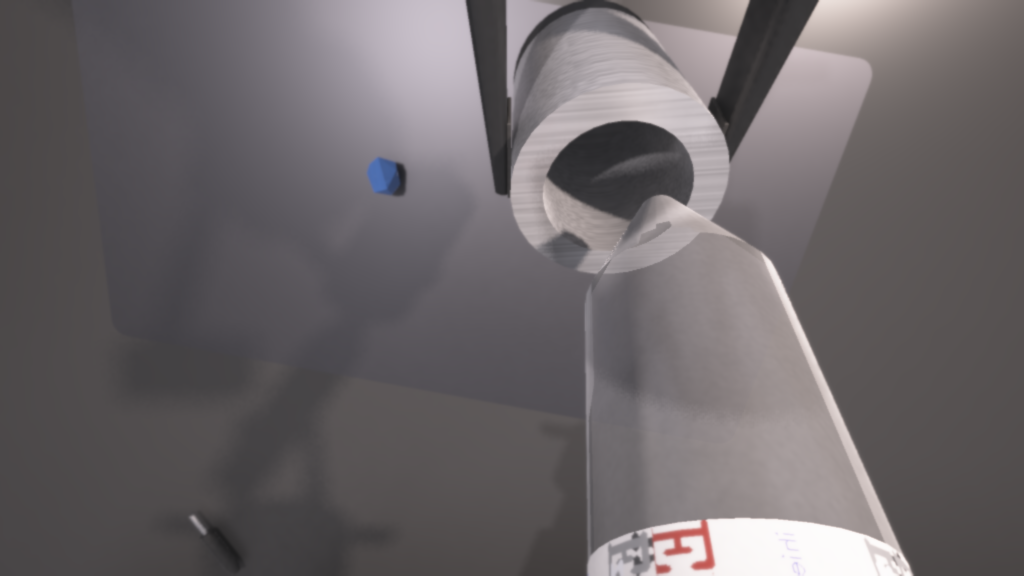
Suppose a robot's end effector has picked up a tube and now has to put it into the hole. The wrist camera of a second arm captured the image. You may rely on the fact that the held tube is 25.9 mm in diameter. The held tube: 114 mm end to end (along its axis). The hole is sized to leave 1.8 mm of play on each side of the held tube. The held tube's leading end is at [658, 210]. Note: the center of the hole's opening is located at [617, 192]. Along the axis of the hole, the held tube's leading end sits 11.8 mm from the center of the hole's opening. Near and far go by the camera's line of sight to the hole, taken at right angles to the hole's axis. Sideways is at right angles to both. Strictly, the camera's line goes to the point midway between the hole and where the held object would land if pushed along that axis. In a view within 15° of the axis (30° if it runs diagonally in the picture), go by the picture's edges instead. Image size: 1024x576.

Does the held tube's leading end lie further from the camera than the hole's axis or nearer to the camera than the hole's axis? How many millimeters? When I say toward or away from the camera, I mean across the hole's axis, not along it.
1 mm nearer

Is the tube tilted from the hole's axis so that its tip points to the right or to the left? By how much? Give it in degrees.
5° right

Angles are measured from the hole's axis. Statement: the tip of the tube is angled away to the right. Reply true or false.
true

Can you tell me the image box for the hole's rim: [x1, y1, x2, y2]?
[543, 120, 694, 251]

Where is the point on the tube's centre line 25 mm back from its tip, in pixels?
[680, 315]

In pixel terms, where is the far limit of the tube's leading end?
[662, 225]

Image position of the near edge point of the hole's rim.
[593, 127]

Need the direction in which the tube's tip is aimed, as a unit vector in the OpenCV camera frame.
[0.10, -0.69, 0.72]

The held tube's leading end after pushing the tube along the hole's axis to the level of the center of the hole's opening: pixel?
[645, 176]
